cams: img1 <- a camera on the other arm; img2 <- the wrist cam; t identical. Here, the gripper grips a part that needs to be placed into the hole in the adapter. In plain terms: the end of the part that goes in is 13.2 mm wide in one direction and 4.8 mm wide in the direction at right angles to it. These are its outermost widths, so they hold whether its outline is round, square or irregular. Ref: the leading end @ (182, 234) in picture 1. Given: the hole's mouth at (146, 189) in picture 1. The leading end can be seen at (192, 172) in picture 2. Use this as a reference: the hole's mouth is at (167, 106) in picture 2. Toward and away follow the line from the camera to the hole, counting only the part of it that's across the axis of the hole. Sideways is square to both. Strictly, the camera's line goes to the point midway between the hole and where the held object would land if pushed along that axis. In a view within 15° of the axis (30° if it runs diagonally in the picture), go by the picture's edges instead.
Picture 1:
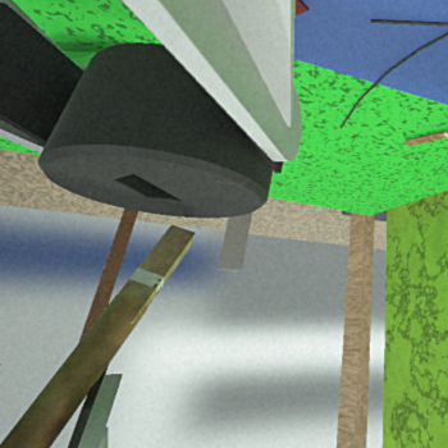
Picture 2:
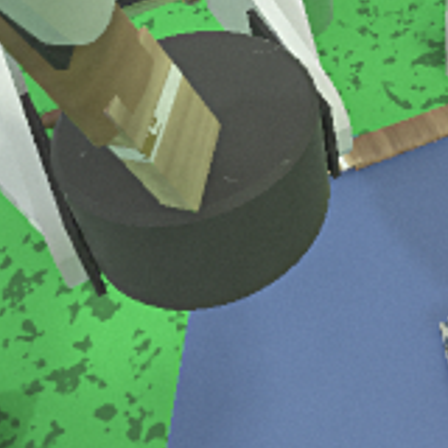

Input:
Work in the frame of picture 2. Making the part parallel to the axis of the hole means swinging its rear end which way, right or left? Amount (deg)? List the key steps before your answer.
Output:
Leading end at (192, 172)
10 mm back along its center line: (144, 116)
If it were straight, that would be at (174, 113)
The difference has a component of 29.6 px left
At about 9.9 px/mm, that's 29.6 / 9.9 = 3.0 mm
Its rear end leans asin(3.0 / 10) = 17° that way, so its leading end points right
So: right, 17°

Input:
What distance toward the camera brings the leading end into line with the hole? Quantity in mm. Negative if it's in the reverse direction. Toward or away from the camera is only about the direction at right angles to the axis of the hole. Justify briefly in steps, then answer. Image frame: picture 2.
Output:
Picture 2: leading end at (192, 172), hole at (167, 106)
Picture 1: leading end at (182, 234), hole at (146, 189)
Let g be the gap along the axis, d the offset away from picture 2's camera, and s the offset to the right in picture 2
s ≈ 0.5 mm
In picture 2 it looks -8.2 mm out along the axis: 0.72 g + 0.69 d = -8.2
In picture 1 it looks 7.7 mm out along the axis: 0.96 g - 0.24 d - 0.14 s = 7.7
Solving: g = 4.1 mm, d = -16.1 mm
So: -16.1

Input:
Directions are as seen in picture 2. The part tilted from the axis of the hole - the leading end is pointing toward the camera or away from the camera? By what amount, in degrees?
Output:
toward, 10°

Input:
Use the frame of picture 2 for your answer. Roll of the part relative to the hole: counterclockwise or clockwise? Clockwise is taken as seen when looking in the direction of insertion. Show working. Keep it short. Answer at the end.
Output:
Across its leading end, its midline runs from (174, 177) to (209, 167)
Matched to the hole, that would run from (174, 184) to (208, 160)
So it's rolled about 32° clockwise
So: clockwise
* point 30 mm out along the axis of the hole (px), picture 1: (71, 400)
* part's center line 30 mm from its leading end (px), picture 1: (54, 407)
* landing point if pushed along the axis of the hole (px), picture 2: (198, 194)
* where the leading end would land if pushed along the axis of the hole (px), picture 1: (187, 215)

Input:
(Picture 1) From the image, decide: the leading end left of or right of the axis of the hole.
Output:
right

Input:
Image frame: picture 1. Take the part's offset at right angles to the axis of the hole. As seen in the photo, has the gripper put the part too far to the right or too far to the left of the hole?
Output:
It has put it too far to the right.
